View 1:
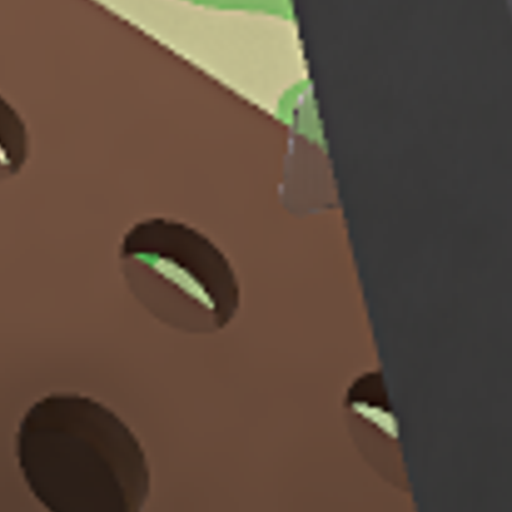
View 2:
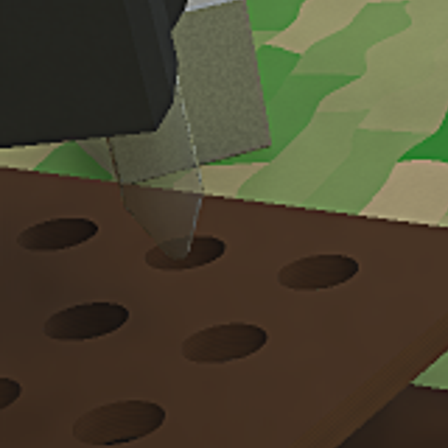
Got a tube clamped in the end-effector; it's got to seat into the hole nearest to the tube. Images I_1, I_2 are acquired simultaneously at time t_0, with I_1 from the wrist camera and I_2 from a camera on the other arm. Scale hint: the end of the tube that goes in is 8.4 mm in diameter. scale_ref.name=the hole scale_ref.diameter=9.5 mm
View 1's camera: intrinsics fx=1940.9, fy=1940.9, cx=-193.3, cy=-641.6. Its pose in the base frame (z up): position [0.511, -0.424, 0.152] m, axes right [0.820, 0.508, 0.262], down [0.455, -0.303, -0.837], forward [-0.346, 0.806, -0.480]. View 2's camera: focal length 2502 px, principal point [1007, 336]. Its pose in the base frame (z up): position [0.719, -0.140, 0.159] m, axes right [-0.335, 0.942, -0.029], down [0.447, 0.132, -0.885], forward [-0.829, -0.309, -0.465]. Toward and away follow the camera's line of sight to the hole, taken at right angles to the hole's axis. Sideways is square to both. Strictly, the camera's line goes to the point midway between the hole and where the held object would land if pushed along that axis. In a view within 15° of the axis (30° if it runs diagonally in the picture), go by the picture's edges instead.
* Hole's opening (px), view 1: [179, 275]
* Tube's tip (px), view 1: [292, 203]
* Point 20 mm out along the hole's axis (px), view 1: [278, 105]
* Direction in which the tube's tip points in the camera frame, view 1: [-0.39, 0.79, 0.47]
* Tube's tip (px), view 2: [178, 254]
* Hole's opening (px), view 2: [223, 343]
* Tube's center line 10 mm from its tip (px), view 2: [158, 176]
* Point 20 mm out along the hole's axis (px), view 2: [192, 181]
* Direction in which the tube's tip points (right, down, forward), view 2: [0.01, 0.81, 0.58]
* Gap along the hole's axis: 13.1 mm
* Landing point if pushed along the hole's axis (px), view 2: [199, 359]
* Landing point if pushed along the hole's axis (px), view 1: [227, 311]

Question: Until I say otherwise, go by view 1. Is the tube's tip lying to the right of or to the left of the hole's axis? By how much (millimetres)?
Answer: Right, 4.2 mm

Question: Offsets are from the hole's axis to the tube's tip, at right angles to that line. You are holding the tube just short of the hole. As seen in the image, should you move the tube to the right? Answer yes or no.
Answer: No

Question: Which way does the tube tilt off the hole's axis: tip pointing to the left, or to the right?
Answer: Left

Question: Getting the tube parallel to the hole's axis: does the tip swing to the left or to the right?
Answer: Right

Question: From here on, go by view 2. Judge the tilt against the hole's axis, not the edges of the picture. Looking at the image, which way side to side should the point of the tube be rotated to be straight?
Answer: Left

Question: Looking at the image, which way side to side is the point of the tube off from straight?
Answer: Right
